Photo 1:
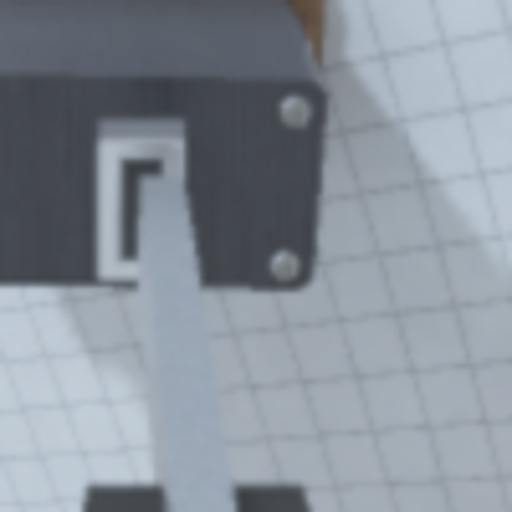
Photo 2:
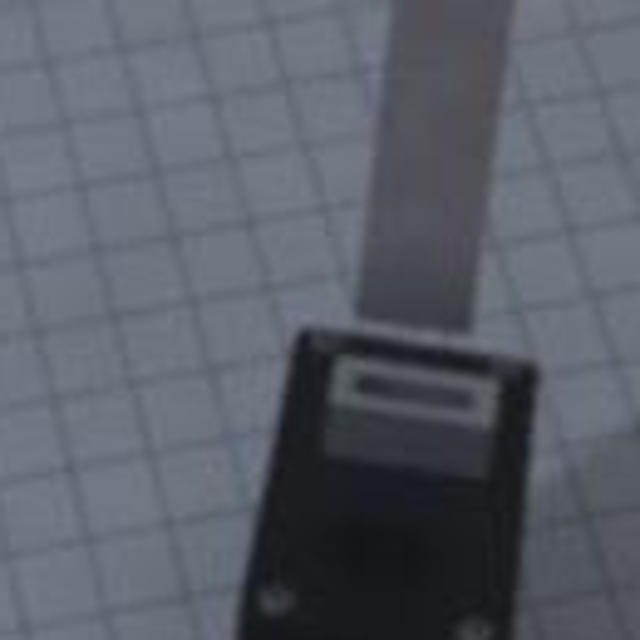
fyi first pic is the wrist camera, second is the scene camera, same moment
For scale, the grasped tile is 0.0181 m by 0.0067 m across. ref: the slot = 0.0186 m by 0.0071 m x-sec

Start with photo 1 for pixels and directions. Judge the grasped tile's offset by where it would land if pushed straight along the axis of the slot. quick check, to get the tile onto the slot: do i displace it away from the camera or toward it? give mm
away from the camera, 1.8 mm

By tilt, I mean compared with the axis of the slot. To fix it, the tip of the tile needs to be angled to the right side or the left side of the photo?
It needs to be angled to the right side.

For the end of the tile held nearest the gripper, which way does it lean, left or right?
right

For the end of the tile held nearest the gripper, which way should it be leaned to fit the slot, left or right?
left

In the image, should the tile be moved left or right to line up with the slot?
Left

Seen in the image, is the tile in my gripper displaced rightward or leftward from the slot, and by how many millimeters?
Rightward, 3.0 mm
